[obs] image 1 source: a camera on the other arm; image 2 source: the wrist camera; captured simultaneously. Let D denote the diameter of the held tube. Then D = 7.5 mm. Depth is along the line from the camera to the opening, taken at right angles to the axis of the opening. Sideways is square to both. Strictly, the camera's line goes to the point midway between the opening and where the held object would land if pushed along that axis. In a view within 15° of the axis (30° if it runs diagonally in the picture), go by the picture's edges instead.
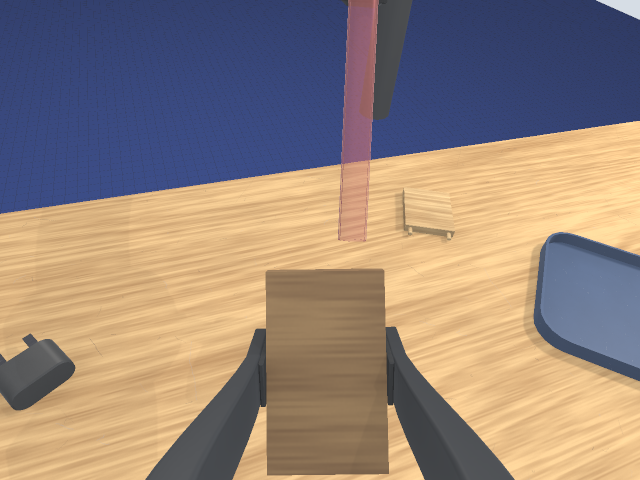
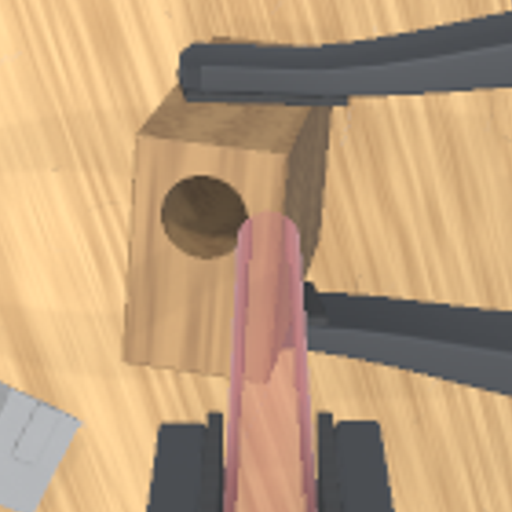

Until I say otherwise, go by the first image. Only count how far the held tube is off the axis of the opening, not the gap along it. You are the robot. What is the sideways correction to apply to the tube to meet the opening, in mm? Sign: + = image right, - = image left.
-1.6 mm
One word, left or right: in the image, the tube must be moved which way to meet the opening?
left
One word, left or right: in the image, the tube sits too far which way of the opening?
right
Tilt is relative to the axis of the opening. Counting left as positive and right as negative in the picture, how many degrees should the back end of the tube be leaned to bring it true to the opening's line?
3.7°
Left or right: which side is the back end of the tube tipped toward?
Right
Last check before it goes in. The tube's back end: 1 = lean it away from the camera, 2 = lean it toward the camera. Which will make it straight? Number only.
1
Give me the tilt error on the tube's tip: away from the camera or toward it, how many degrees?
Away from the camera, 8.8°
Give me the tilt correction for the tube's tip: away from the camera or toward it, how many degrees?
Toward the camera, 8.8°
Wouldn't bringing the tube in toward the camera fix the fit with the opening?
No
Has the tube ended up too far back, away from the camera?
No
